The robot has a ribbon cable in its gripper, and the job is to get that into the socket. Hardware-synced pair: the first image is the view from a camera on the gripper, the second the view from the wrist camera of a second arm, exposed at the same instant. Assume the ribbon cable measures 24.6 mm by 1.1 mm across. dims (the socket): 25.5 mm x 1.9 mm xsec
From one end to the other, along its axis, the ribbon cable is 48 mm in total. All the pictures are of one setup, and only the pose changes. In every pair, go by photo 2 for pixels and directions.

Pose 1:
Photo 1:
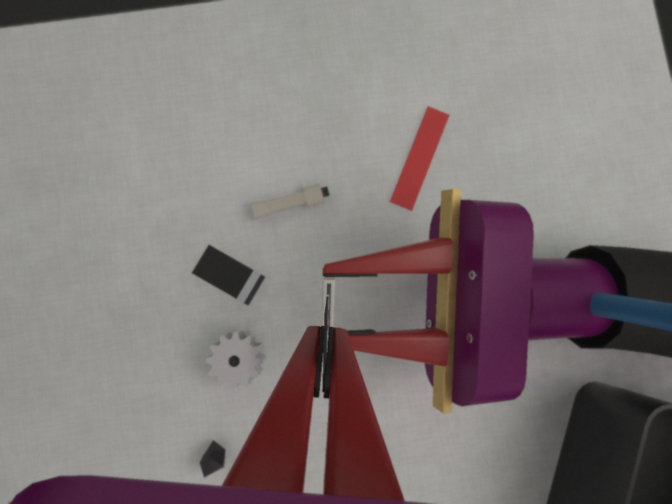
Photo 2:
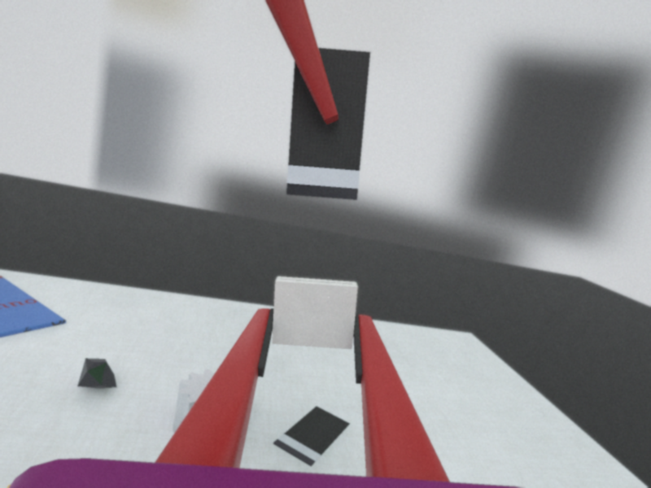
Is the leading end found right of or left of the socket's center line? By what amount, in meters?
0.0004 m left
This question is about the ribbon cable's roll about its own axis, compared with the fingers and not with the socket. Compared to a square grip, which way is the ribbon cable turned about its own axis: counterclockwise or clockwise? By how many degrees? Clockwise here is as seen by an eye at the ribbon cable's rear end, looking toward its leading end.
3° counterclockwise
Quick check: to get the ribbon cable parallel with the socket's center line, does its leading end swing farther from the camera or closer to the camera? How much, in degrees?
0°
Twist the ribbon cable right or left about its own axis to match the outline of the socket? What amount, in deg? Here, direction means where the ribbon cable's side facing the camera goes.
0°
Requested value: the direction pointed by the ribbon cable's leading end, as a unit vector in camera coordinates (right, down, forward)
[-0.08, 0.98, 0.18]

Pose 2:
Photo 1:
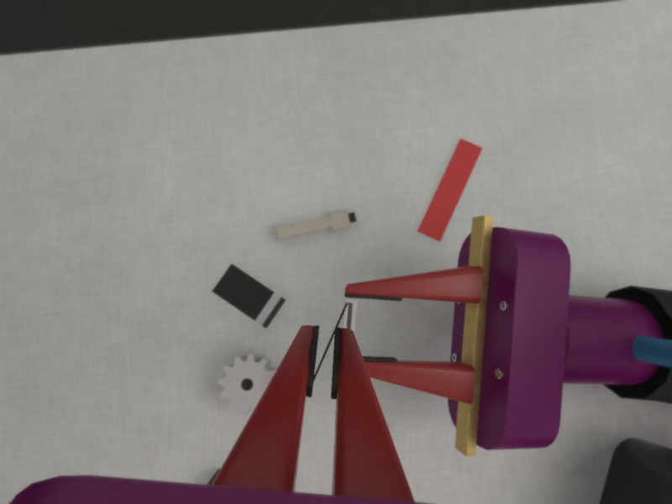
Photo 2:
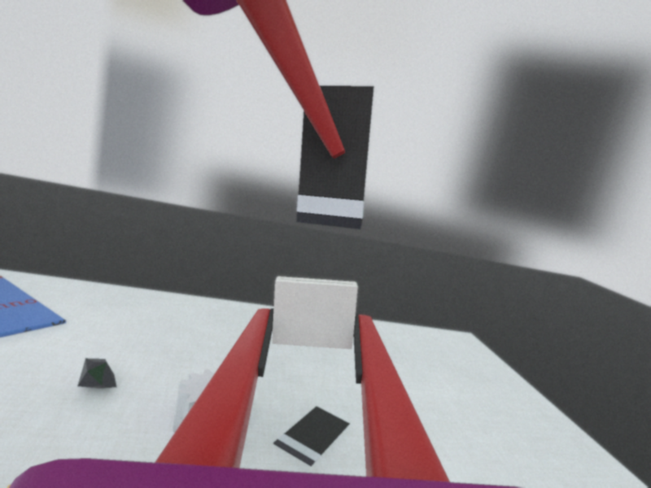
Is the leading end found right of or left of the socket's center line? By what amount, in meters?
0.0027 m right
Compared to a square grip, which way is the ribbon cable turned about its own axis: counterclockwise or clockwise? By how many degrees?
19° clockwise
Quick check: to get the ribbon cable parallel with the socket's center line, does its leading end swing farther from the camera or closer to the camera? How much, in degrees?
0°
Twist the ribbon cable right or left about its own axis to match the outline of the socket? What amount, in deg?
19° right
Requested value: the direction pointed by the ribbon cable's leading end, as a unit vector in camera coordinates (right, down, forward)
[-0.07, 0.98, 0.18]
